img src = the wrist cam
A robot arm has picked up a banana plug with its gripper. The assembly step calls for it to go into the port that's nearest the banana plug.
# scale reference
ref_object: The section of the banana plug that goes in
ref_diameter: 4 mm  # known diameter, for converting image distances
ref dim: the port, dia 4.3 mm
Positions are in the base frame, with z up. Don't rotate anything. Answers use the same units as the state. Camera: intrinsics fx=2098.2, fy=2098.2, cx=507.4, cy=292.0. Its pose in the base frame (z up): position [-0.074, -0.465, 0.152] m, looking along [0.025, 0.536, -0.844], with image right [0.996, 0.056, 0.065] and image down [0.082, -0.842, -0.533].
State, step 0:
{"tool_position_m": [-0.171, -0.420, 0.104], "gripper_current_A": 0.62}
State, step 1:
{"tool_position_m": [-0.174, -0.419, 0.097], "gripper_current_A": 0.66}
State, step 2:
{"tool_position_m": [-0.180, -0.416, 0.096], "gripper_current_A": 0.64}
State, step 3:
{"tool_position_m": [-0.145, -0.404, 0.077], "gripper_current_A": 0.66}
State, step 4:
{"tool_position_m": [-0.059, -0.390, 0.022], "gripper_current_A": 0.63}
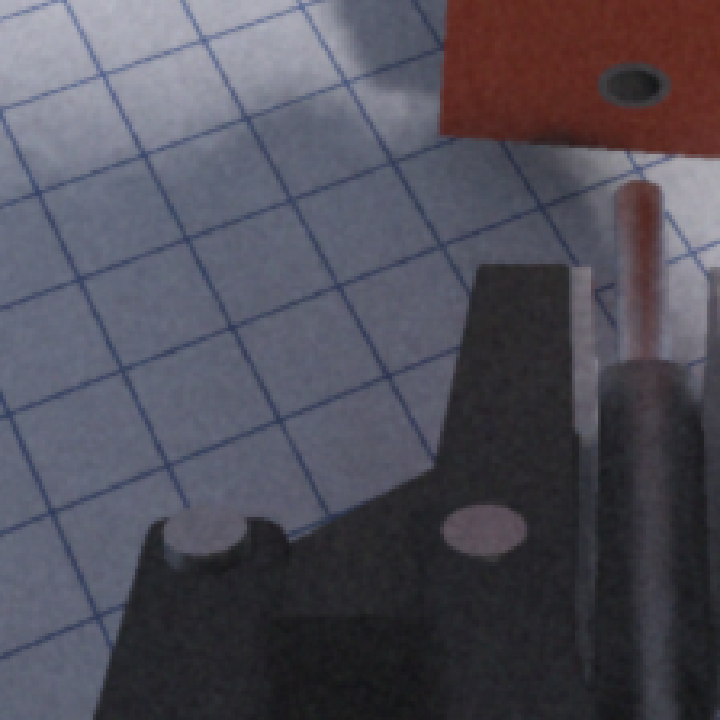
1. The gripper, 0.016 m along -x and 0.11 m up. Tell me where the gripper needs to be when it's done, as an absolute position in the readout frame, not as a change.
[-0.075, -0.390, 0.132]

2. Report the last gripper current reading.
0.63 A

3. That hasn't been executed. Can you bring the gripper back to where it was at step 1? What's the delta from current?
[-0.115, -0.029, 0.075]
